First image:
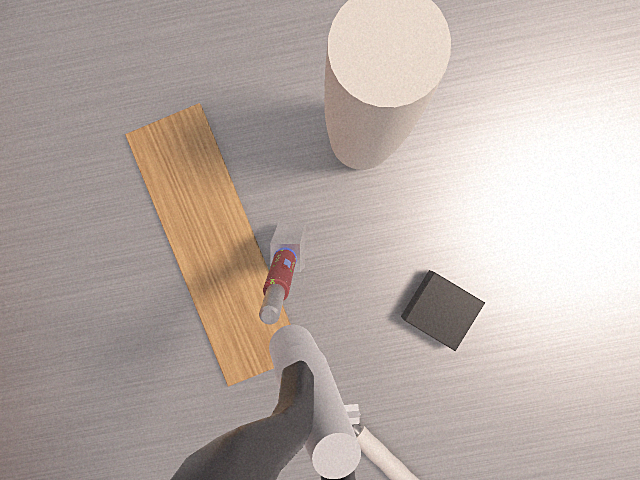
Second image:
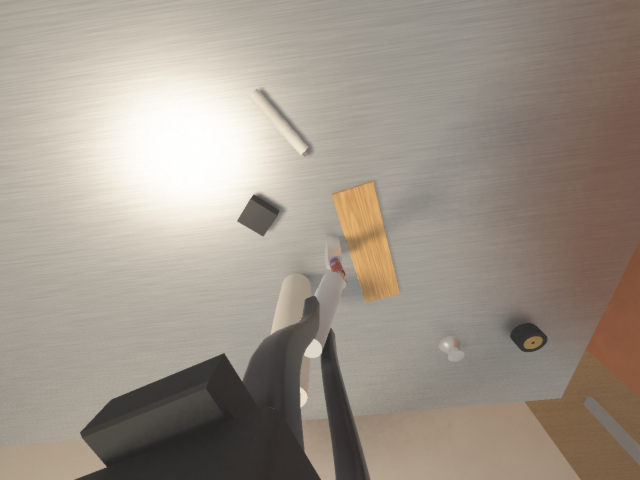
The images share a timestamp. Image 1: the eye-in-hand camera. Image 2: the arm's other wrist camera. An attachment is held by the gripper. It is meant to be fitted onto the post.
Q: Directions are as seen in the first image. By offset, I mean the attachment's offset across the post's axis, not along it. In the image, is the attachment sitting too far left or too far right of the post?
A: Right
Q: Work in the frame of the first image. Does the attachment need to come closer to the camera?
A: Yes.
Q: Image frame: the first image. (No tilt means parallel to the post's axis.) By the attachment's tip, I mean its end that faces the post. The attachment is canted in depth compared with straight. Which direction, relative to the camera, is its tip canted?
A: Away from the camera
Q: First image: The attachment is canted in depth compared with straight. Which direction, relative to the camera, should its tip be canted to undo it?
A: Toward the camera
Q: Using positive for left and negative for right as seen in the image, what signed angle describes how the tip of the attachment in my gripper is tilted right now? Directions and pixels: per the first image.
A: 11°
